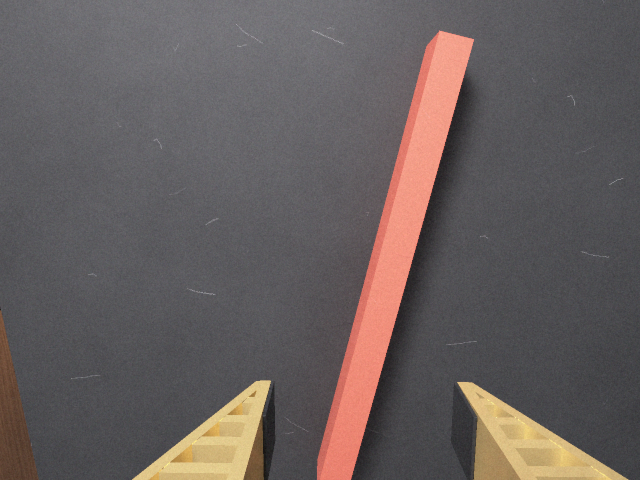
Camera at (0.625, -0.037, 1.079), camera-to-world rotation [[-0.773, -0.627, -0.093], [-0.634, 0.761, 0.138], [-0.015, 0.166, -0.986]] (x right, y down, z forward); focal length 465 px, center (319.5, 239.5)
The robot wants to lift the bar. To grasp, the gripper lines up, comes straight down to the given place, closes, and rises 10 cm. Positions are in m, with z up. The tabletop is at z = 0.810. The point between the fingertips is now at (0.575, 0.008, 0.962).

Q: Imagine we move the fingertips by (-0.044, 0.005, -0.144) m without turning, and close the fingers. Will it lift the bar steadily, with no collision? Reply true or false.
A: false
